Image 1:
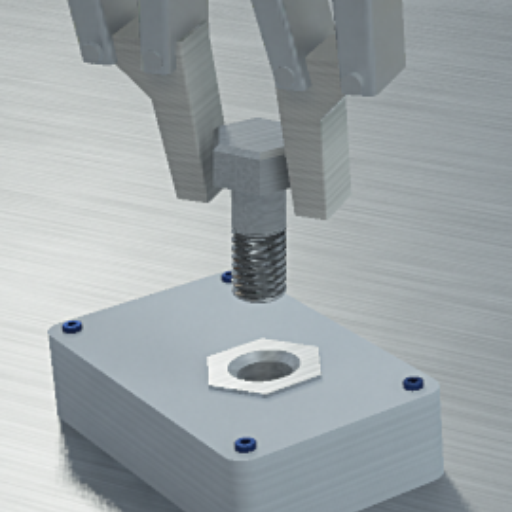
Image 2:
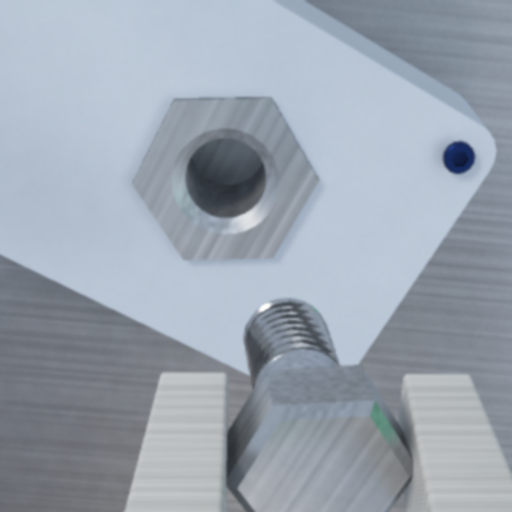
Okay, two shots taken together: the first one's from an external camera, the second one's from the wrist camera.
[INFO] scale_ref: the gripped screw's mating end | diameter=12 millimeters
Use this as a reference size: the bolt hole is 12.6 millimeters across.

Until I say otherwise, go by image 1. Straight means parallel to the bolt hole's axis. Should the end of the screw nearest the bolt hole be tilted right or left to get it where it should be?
right
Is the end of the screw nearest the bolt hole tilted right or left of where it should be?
left
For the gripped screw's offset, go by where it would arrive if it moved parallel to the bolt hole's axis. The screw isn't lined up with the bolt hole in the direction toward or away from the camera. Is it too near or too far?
Too near
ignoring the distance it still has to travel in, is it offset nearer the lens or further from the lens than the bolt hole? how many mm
nearer the lens, 16.2 mm
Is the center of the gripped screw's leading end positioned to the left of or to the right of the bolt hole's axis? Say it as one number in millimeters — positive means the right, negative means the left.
0.2
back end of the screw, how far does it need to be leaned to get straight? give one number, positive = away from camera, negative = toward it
+3°
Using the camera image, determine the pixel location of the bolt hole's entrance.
(264, 365)
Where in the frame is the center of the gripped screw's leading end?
(259, 291)
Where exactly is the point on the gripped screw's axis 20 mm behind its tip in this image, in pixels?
(258, 207)
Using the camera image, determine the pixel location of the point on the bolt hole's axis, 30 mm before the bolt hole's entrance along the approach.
(254, 242)
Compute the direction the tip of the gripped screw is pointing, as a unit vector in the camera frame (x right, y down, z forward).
[-0.06, 0.92, 0.38]
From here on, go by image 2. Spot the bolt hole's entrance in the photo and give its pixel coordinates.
(225, 182)
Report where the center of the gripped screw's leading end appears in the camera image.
(285, 335)
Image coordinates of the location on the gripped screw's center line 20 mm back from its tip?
(304, 406)
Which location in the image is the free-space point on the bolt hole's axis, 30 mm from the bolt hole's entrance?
(220, 254)
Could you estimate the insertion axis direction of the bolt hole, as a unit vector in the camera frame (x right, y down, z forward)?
[0.00, -0.53, 0.85]
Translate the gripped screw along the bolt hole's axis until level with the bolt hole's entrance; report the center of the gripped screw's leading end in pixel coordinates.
(280, 266)
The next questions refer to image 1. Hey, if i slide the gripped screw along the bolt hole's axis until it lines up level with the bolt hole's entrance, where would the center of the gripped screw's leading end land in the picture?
(267, 397)
